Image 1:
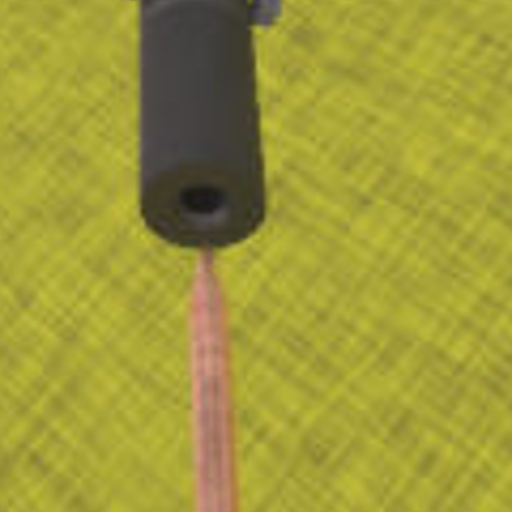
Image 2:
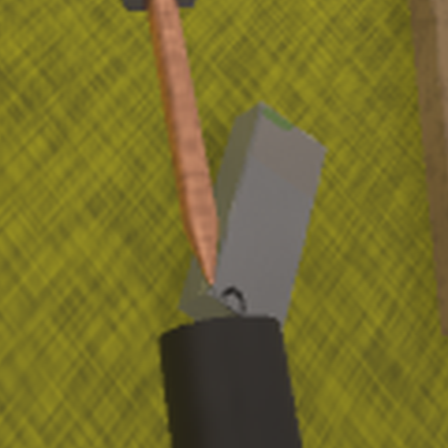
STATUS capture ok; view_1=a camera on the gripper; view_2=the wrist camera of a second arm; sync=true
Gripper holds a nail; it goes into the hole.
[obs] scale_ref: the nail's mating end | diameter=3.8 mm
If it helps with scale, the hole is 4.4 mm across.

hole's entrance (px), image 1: x=203, y=206
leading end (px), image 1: x=206, y=247
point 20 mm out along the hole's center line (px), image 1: x=212, y=406
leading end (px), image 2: x=211, y=284
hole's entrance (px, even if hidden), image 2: x=219, y=332
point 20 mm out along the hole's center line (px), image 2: x=189, y=128
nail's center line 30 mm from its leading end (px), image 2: x=163, y=17
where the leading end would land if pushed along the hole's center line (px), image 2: x=218, y=332
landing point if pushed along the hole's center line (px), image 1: x=204, y=206
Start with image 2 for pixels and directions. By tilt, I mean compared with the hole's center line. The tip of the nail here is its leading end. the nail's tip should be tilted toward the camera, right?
no
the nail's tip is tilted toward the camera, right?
yes
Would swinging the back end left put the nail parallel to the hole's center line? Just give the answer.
no
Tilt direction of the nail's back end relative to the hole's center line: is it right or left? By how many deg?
left, 2°
